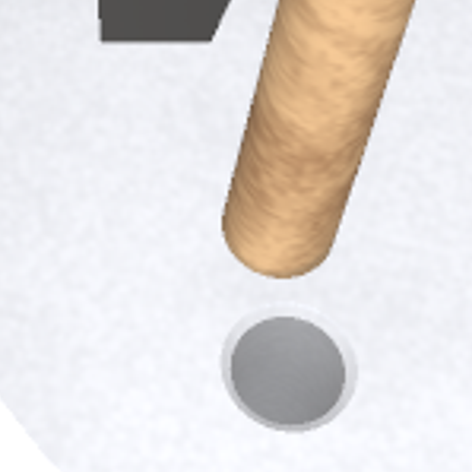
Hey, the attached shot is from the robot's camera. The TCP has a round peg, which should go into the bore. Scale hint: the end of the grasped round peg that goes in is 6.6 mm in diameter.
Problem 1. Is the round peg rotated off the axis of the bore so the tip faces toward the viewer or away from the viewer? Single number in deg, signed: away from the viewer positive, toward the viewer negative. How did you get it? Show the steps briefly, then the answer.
Tip at [276, 231]
20 mm back along its center line: [325, 69]
If it were straight, that would be at [317, 84]
The difference has a component of 17.6 px away from the viewer
At about 16.97 px/mm, that's 17.6 / 16.97 = 1.0 mm
Its rear end leans asin(1.0 / 20) = 3° that way, so its tip points toward the viewer
Answer: -3
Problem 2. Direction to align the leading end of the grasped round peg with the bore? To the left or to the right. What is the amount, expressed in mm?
right, 2.9 mm
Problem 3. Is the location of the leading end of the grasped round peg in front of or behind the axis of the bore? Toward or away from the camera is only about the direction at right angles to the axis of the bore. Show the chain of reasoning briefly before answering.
Tip at [276, 231], bore at [289, 366]
Gap along the axis ≈ 6.6 mm
Pushed straight in, it lands at [265, 274]
Its miss has a component of 81.1 px away from the viewer
Scale that way ≈ 15.59 px/mm
Offset = 81.1 / 15.59 = 5.2 mm
Answer: behind
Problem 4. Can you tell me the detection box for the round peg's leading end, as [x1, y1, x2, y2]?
[232, 192, 321, 272]
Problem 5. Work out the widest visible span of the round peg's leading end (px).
90 px
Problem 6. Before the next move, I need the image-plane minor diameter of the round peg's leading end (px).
79 px
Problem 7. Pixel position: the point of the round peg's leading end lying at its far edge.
[288, 194]
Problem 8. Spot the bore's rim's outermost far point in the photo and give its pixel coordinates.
[303, 315]
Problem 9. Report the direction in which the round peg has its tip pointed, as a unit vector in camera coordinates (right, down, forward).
[0.00, 0.53, 0.85]
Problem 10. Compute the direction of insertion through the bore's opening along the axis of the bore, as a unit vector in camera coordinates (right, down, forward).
[0.03, 0.49, 0.87]
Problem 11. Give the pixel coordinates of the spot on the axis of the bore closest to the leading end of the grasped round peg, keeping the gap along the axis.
[301, 326]
